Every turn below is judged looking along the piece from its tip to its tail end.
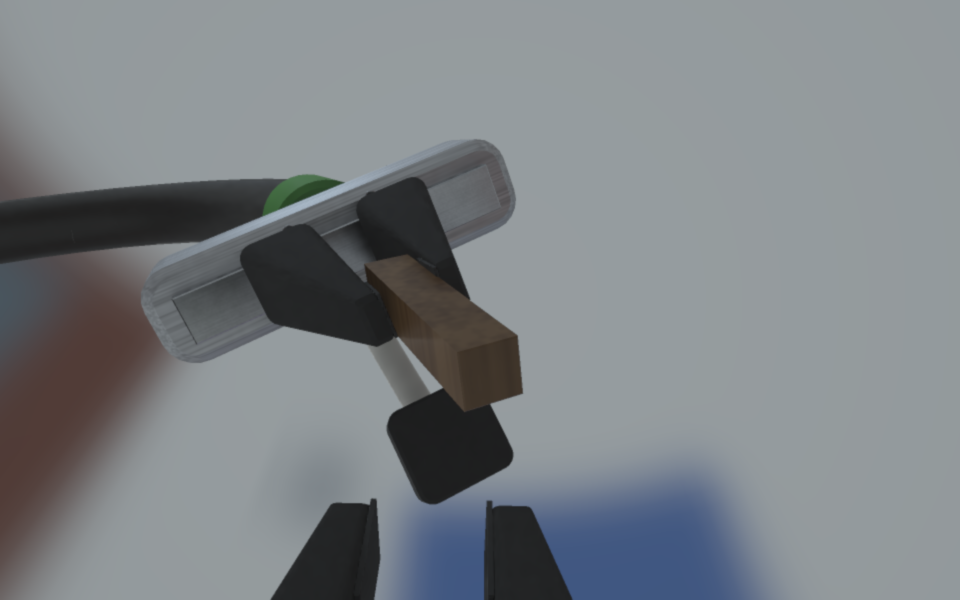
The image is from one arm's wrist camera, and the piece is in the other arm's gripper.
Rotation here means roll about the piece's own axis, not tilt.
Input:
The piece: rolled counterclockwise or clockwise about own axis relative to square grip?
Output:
clockwise
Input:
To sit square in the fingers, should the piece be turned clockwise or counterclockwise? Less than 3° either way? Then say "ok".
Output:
counterclockwise
